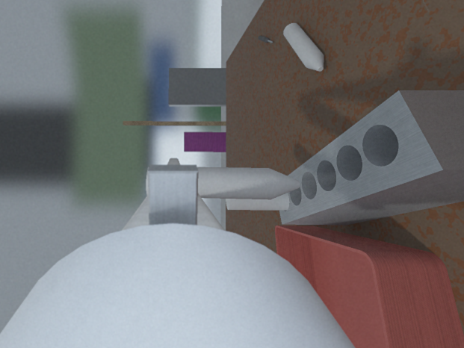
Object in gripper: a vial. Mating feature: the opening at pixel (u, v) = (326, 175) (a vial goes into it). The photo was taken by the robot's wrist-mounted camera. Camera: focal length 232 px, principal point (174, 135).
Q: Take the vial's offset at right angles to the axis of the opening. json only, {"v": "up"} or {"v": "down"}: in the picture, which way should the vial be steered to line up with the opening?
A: {"v": "up"}
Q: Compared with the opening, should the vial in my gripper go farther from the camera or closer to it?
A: It should go farther from the camera.
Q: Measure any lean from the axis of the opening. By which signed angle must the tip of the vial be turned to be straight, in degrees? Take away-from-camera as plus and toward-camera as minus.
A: +2°
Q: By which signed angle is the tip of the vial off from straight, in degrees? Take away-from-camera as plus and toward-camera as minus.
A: -2°
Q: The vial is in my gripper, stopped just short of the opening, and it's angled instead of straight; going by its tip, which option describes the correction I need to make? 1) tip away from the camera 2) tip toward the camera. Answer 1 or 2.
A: 1
